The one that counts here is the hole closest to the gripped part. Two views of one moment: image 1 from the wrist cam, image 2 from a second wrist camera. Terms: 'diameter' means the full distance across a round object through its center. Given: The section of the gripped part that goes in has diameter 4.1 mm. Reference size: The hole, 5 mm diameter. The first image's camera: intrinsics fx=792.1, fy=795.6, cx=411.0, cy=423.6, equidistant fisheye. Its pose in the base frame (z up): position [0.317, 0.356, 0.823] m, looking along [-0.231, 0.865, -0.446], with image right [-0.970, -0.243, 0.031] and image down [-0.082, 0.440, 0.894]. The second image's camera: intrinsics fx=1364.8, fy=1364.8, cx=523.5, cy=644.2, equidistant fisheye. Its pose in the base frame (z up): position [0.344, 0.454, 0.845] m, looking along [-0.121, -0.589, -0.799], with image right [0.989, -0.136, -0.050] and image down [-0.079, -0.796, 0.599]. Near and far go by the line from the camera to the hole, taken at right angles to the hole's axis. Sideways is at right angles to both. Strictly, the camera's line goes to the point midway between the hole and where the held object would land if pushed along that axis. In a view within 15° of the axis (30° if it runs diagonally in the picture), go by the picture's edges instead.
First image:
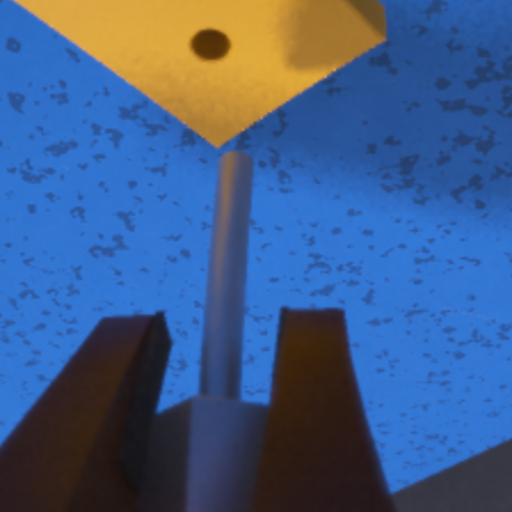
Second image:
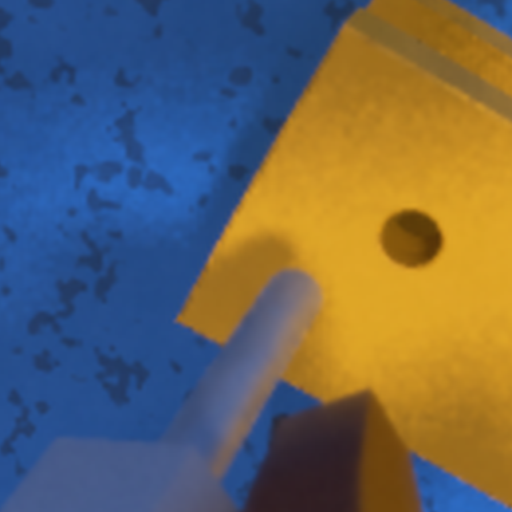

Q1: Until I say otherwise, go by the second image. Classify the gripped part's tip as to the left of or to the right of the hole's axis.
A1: Left
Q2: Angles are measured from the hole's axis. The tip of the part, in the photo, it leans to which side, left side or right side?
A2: right
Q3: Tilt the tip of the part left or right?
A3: Left
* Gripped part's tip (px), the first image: (236, 163)
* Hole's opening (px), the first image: (210, 45)
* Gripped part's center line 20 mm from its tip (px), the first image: (224, 309)
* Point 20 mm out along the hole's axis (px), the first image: (186, 154)
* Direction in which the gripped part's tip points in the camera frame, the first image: [-0.06, -0.91, 0.42]
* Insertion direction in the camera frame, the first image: [-0.03, -0.89, 0.45]
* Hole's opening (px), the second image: (410, 240)
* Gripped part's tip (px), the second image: (293, 296)
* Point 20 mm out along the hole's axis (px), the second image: (374, 340)
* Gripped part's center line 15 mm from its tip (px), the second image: (234, 388)
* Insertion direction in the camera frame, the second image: [0.05, -0.60, 0.80]
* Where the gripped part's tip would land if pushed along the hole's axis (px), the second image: (336, 214)
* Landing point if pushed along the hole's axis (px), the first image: (251, 69)
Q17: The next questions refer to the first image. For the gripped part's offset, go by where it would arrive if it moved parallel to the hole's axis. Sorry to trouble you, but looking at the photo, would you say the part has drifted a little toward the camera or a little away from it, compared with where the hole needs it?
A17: away
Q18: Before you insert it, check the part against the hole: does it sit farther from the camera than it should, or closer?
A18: Farther
